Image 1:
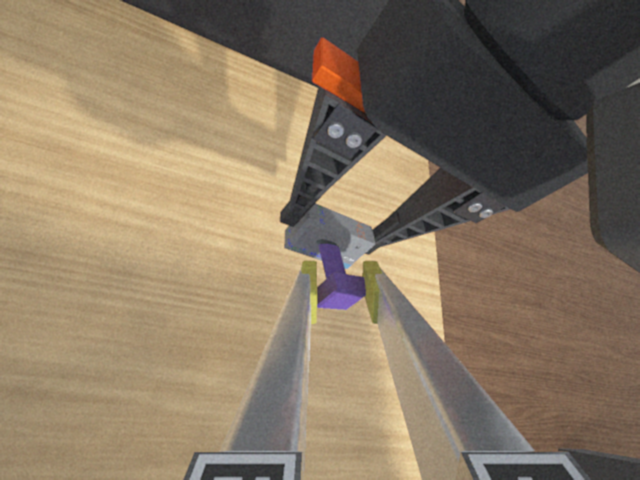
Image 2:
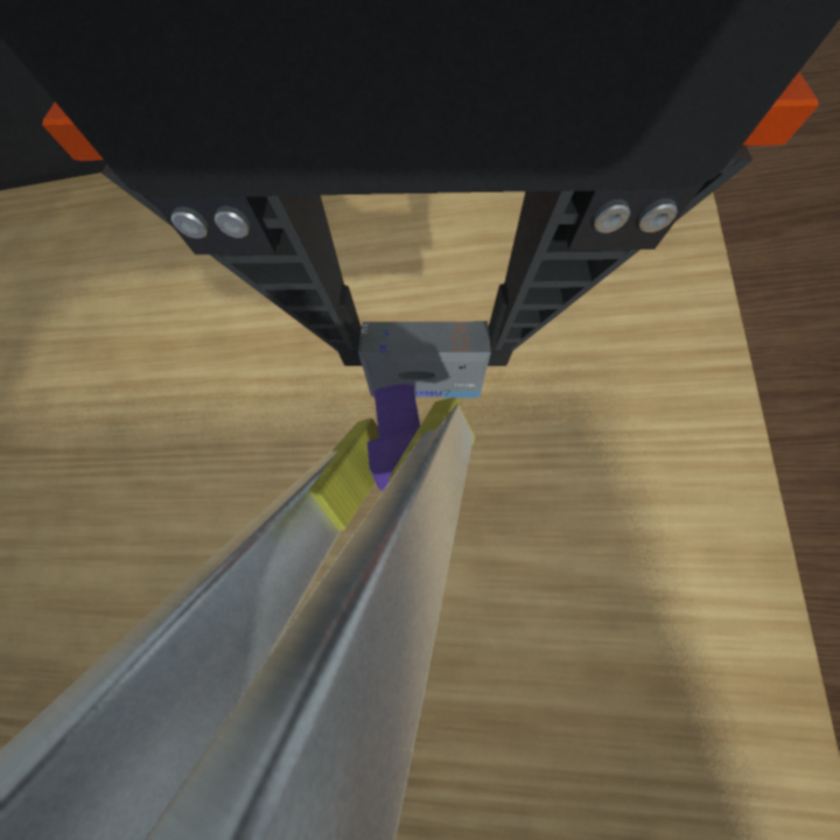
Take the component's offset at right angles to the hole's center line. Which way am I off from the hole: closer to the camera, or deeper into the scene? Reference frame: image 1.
Closer to the camera.
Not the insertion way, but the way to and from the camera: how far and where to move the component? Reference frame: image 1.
11.7 mm farther from the camera
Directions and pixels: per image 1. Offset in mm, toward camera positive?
11.7 mm
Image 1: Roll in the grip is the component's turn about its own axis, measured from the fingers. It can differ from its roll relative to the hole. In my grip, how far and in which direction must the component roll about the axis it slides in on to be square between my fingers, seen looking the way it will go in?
32° counterclockwise
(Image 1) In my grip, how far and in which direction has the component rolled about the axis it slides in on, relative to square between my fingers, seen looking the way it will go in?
32° clockwise
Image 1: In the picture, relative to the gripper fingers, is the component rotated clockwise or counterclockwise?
It's rotated clockwise.
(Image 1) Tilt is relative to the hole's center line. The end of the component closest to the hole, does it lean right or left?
It leans left.
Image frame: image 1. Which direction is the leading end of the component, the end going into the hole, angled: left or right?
left
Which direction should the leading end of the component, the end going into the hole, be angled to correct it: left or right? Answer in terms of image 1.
right
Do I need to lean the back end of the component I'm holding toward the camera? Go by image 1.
Yes.
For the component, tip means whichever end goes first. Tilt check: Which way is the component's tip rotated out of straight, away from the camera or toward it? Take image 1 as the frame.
The tip is rotated 7° toward the camera.
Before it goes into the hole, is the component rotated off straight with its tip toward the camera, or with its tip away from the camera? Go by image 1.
It's rotated with its tip toward the camera.
